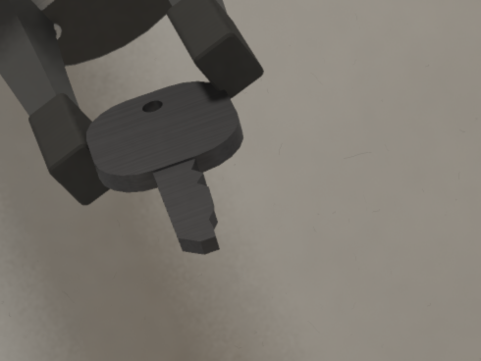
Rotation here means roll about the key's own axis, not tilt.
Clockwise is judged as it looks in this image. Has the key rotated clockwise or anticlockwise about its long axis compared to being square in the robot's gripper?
Clockwise
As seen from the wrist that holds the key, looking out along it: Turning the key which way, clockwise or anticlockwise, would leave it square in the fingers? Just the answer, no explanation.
Clockwise
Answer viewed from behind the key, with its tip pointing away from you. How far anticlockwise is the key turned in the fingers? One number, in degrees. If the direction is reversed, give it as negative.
20
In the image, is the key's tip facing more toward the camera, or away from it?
Toward
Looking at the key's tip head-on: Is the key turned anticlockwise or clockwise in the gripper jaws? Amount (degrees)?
Clockwise, 20°
